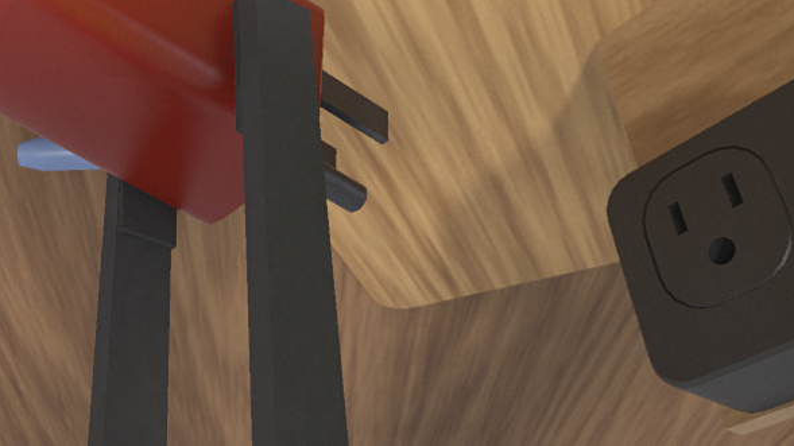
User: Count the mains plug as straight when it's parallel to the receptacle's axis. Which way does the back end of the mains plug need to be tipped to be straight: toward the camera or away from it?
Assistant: The back end needs to be tipped toward the camera.

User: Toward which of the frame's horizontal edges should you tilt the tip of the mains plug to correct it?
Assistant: Toward the top edge

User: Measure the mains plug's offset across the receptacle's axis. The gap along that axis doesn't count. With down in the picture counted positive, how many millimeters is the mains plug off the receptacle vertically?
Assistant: 18.0 mm

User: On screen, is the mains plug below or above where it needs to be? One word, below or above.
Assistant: below

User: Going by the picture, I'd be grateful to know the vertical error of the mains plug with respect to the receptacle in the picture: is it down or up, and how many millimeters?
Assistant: Down, 18.0 mm
